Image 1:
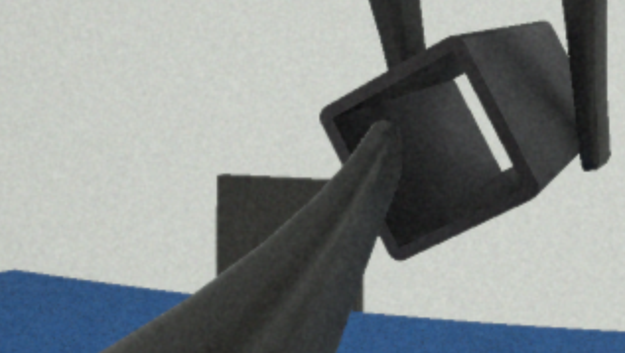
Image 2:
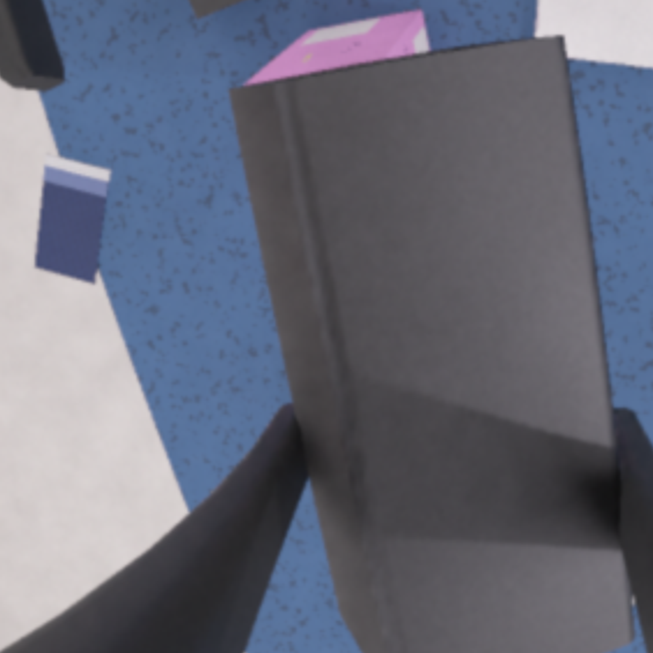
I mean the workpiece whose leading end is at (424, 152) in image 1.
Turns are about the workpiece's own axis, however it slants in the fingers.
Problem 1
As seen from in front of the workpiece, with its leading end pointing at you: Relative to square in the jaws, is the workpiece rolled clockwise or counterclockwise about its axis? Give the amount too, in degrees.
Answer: counterclockwise, 22°
